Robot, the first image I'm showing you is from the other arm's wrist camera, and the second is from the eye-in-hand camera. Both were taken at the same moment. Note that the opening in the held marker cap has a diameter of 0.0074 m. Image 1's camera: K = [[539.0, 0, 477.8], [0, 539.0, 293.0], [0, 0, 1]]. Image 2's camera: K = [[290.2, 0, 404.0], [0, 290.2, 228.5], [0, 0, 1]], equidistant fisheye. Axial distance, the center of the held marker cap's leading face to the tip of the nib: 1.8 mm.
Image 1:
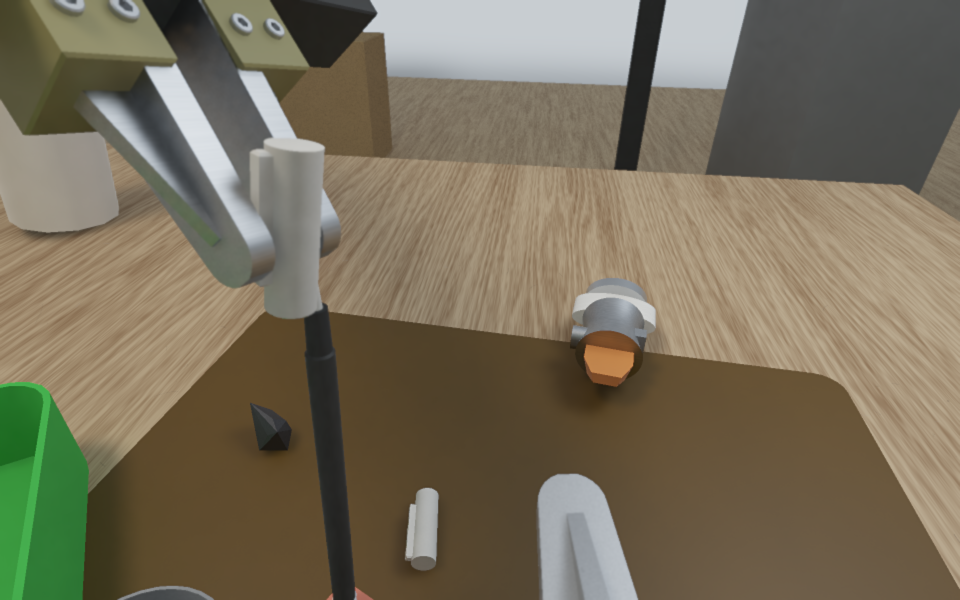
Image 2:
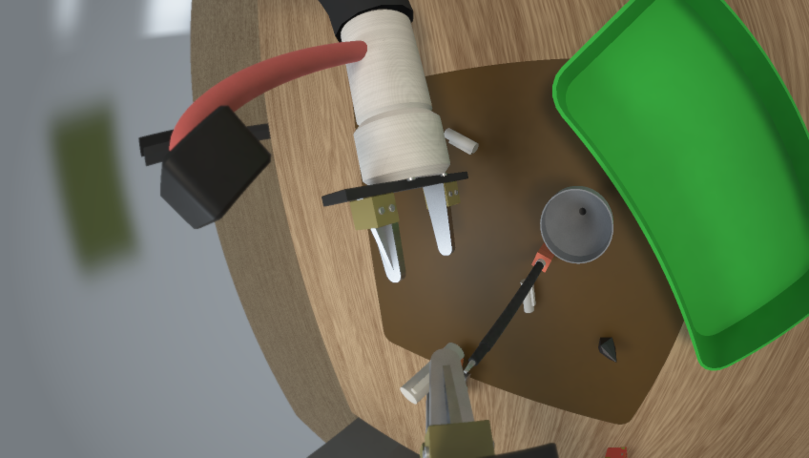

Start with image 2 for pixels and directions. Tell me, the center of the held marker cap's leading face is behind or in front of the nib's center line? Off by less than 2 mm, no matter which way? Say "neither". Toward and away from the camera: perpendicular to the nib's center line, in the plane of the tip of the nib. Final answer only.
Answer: in front
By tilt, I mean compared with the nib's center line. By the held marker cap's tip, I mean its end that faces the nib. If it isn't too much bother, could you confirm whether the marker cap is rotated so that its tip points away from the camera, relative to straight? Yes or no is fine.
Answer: No
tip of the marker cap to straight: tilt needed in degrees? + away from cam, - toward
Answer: +6°
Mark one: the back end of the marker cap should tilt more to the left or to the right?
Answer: right
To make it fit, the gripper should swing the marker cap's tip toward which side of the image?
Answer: Left
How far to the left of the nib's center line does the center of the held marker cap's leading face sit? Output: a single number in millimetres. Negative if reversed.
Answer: +10.2
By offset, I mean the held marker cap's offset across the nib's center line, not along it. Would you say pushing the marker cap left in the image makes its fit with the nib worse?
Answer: Yes
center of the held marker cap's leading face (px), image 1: (290, 307)
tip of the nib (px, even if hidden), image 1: (312, 277)
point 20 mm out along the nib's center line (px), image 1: (303, 189)
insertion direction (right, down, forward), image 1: [-0.06, 0.88, 0.47]
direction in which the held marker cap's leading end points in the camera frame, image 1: [-0.17, 0.89, 0.42]
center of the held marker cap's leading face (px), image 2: (456, 350)
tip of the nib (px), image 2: (465, 372)
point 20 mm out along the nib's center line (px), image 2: (441, 400)
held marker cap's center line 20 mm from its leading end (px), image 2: (426, 378)
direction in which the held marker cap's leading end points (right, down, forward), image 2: [0.71, -0.42, 0.57]
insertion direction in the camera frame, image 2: [0.65, -0.37, 0.67]
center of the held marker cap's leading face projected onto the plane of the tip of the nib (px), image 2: (458, 347)
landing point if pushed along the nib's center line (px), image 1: (291, 315)
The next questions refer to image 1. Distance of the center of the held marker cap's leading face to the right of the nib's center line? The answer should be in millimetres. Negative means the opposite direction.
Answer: -4.9
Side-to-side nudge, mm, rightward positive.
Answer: 4.9 mm
